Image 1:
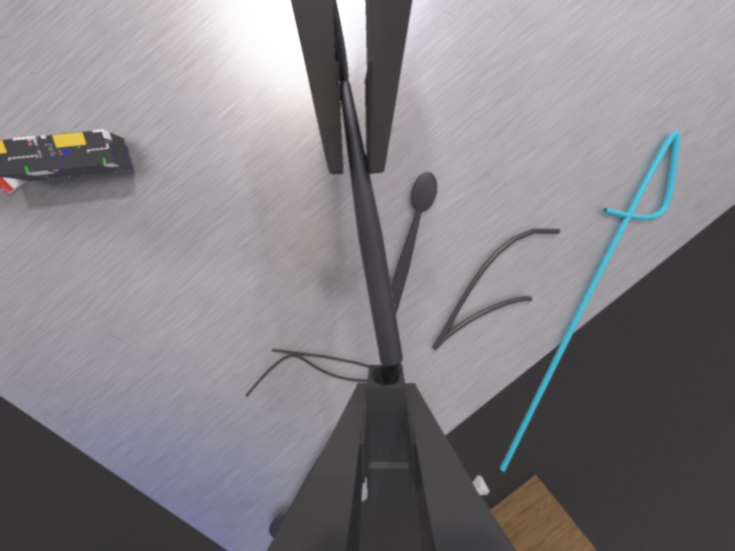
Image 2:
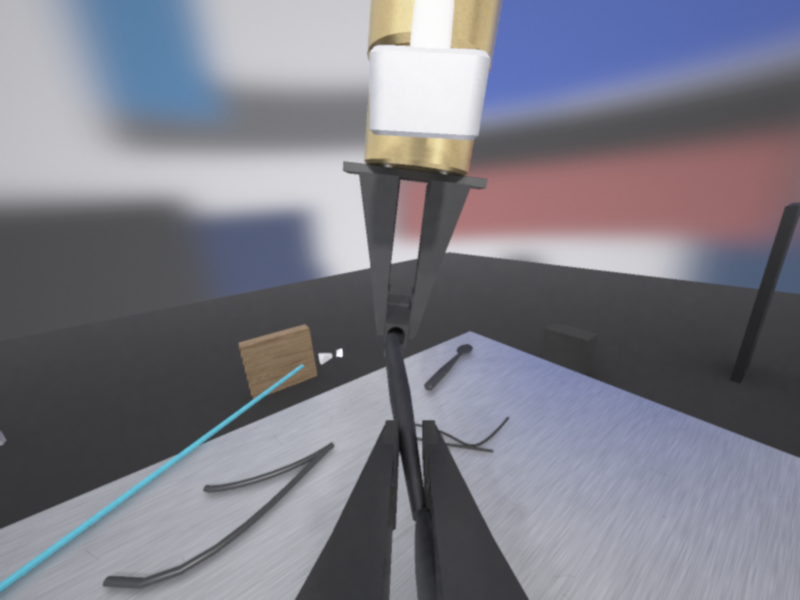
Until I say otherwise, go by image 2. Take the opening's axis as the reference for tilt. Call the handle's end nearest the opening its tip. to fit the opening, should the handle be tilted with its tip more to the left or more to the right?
right
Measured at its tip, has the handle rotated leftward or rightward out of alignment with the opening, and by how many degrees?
Leftward, 7.9°
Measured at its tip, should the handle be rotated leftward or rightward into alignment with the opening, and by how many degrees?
Rightward, 7.9°
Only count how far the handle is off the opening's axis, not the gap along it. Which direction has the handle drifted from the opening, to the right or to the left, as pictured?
It has drifted to the left.
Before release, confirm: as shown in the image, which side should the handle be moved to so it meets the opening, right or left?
Right
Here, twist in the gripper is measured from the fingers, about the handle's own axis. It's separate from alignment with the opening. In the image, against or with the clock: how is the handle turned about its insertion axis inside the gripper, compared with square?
with the clock
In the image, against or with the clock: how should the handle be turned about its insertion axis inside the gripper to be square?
against the clock
